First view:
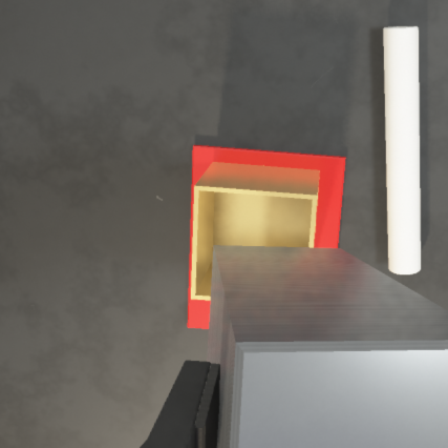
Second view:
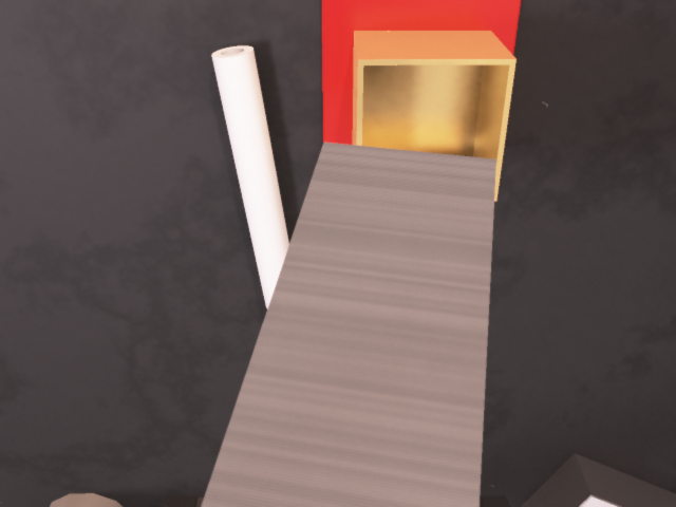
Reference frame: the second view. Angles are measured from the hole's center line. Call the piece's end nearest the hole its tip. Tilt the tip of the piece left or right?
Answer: Left
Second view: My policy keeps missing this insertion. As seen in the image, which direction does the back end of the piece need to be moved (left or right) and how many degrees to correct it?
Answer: Right, 15.9 degrees
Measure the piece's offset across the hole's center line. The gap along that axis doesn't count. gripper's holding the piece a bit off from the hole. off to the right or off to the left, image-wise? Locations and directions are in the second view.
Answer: to the left
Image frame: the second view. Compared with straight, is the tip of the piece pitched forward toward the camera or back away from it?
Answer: The tip is pitched forward toward the camera.
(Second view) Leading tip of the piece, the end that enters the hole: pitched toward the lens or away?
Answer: Toward the lens
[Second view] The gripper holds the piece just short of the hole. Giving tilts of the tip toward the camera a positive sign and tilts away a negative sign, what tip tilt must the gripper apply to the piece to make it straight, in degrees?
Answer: -11.3°
